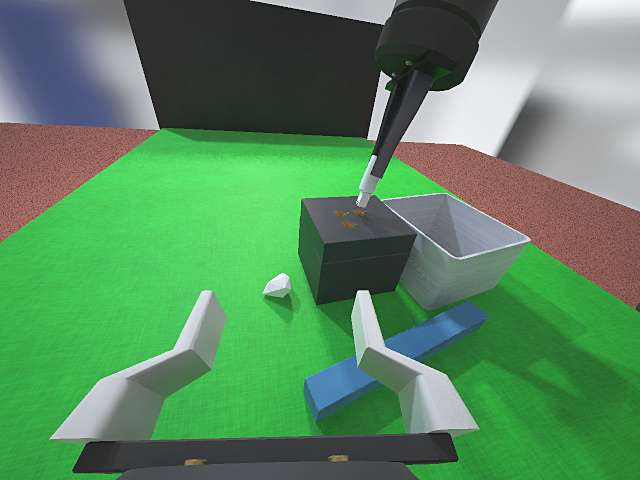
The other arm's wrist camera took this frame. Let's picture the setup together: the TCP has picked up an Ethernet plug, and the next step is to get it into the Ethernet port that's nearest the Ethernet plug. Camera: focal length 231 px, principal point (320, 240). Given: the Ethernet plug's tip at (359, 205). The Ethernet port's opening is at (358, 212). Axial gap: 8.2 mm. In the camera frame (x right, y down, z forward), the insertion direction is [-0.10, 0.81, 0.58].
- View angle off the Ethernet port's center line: 63°
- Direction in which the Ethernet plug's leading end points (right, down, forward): [-0.32, 0.87, 0.37]
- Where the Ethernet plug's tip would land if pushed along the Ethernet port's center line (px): (358, 212)
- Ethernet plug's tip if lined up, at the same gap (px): (359, 205)
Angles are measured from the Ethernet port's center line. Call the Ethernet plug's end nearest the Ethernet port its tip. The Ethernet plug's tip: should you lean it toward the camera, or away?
away
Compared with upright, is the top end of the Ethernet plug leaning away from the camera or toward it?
away
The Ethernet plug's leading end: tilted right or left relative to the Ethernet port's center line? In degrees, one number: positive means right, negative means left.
-10
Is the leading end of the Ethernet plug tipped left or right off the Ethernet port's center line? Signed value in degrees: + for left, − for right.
+10
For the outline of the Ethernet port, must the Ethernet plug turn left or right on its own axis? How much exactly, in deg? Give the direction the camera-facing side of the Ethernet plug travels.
Hard to tell from this view: somewhere between 2° left and 39° right. I'd look again from closer, or from another side.
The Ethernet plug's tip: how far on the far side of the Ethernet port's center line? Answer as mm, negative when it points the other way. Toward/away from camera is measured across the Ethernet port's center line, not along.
0
